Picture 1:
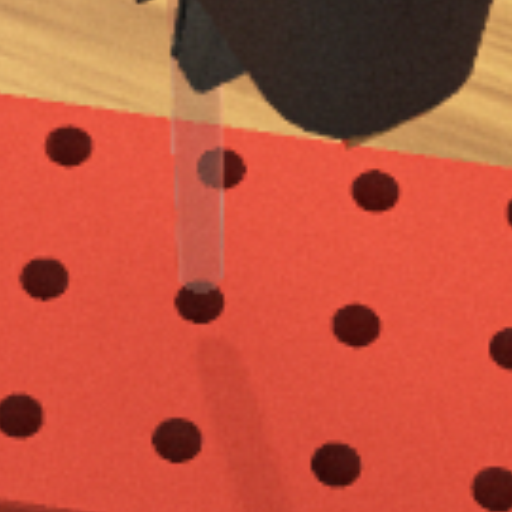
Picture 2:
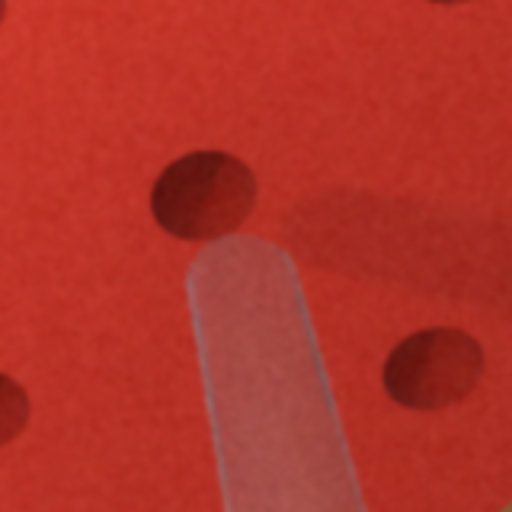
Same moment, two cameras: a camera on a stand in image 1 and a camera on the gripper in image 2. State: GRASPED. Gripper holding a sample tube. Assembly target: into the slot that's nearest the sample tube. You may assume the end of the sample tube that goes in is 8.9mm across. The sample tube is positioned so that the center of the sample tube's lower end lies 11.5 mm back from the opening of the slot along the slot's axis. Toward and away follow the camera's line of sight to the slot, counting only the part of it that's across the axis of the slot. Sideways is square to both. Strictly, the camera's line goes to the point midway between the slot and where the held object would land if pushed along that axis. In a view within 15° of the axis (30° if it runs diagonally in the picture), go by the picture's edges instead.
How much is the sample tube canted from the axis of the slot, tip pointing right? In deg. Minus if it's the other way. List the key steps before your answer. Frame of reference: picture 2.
Tip at (240, 275)
20 mm back along its center line: (276, 431)
If it were straight, that would be at (323, 433)
The difference has a component of 41.2 px left
At about 14.09 px/mm, that's 41.2 / 14.09 = 2.9 mm
Its rear end leans asin(2.9 / 20) = 8° that way, so its tip points right
Final answer: 8
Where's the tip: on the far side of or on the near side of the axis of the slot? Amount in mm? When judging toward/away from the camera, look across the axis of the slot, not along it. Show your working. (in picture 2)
Picture 2: tip at (240, 275), slot at (203, 196)
Picture 1: tip at (200, 275), slot at (199, 302)
Let g be the gap along the axis, d the offset away from picture 2's camera, and s the offset to the right in picture 2
s ≈ -0.4 mm
In picture 2 it looks 7.1 mm out along the axis: 0.57 g + 0.82 d = 7.1
In picture 1 it looks 5.1 mm out along the axis: 0.48 g - 0.81 d - 0.34 s = 5.1
Solving: g = 11.5 mm, d = 0.7 mm
Final answer: 0.7 mm to the far side
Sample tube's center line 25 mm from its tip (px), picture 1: (198, 195)
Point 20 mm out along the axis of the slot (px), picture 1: (207, 252)
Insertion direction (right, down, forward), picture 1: [0.01, 0.40, 0.92]
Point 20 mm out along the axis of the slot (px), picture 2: (273, 329)
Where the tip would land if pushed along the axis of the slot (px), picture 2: (202, 203)
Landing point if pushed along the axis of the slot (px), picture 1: (196, 303)
